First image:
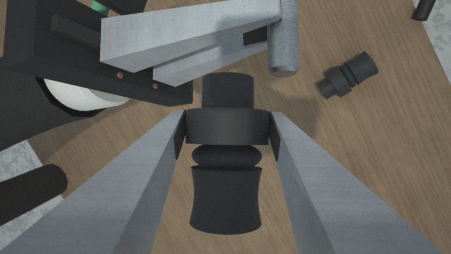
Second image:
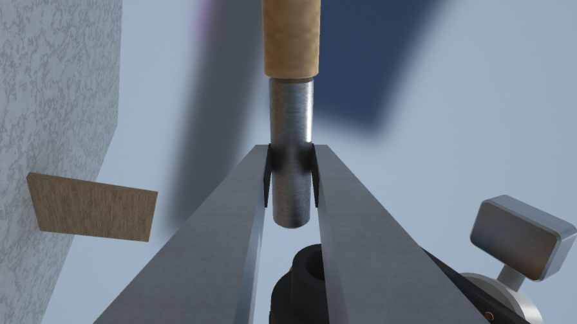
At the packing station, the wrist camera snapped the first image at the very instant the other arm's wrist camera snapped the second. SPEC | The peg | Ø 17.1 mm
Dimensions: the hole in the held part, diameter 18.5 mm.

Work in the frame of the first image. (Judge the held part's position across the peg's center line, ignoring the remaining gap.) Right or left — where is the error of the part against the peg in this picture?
Left

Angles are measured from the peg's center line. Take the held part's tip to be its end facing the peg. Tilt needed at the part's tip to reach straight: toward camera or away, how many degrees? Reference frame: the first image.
Away, 3°

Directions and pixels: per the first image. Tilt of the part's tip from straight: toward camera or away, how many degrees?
Toward, 3°
